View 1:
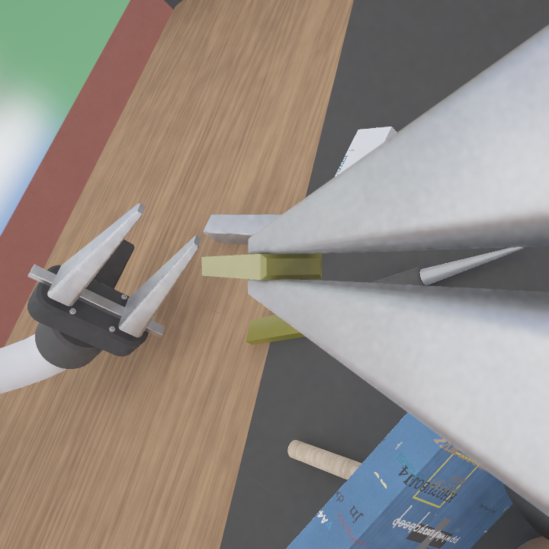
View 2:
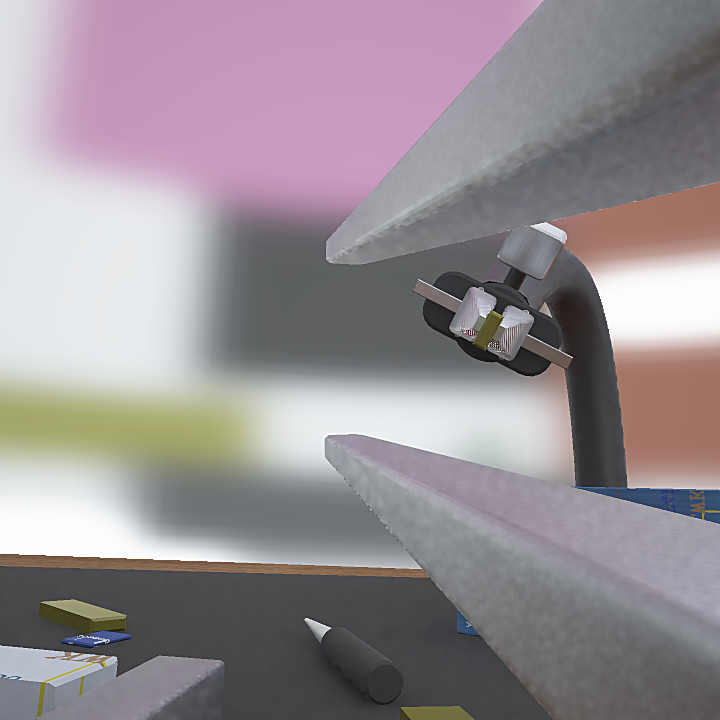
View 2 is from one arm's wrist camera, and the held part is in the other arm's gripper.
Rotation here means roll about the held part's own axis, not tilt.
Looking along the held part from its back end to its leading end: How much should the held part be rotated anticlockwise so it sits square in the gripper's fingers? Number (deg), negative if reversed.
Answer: -1
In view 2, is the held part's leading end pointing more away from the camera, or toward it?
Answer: toward
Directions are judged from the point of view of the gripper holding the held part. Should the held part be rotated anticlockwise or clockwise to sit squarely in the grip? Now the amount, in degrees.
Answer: 1° clockwise
